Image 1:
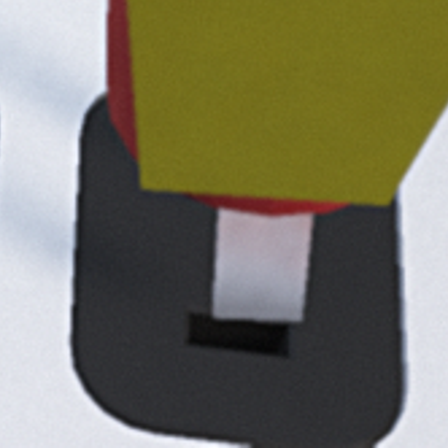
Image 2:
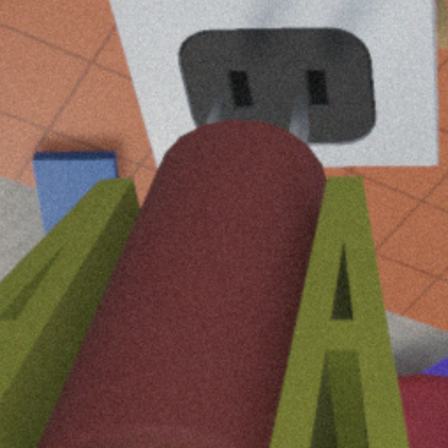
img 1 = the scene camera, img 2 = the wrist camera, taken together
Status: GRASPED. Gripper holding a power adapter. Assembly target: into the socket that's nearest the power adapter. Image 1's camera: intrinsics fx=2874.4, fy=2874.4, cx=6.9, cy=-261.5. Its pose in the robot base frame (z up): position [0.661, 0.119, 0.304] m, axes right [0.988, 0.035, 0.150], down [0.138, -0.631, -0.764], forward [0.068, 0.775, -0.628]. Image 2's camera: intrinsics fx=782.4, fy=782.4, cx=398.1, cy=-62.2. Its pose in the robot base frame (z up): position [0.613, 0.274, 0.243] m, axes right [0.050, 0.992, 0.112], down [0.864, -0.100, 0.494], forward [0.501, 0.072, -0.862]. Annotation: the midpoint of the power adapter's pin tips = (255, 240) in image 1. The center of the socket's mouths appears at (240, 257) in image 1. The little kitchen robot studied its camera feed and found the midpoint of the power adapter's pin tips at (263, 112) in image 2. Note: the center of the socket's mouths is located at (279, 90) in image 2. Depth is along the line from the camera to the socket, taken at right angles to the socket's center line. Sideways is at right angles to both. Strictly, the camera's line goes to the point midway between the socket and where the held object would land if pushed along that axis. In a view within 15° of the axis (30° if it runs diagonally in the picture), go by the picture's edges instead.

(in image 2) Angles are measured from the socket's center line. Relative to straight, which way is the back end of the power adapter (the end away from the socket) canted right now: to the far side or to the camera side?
Camera side

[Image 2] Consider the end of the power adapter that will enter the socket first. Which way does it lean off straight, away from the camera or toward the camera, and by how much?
Away from the camera, 10°

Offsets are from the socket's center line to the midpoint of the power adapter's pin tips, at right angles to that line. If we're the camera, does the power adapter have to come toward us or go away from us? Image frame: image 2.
toward us

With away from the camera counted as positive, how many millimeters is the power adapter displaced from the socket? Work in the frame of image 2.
1 mm
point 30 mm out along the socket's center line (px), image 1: (330, 20)
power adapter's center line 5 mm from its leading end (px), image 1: (259, 199)
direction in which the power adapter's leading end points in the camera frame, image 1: [0.01, 0.72, 0.70]
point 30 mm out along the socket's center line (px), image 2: (240, 244)
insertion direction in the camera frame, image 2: [0.03, -0.50, 0.86]
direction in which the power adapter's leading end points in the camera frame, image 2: [-0.01, -0.36, 0.93]
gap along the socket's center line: 5 mm
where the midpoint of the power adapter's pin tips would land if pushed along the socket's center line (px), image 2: (268, 90)
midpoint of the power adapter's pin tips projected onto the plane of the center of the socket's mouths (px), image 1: (241, 276)
